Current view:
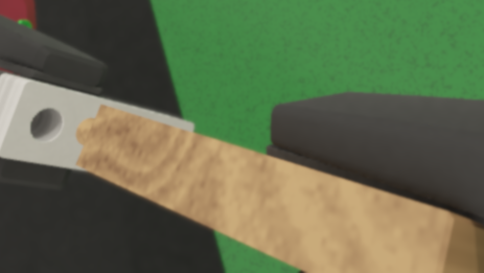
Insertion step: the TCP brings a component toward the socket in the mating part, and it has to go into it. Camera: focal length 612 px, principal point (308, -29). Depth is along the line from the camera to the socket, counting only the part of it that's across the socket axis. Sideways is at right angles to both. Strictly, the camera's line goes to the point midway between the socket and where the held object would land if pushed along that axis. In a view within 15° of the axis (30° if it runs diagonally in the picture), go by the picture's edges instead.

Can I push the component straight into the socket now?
Not yet. Turn the component 4 degrees counterclockwise, as seen from its tail end. Then push it straight in.

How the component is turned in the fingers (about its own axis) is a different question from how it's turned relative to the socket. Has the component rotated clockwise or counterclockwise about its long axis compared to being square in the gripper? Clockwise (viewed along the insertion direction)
Clockwise

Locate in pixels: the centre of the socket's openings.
(109, 138)

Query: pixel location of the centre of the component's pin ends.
(148, 149)

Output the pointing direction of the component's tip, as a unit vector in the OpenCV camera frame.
[-0.74, -0.02, 0.67]

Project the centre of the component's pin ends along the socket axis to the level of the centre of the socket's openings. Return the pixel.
(111, 136)
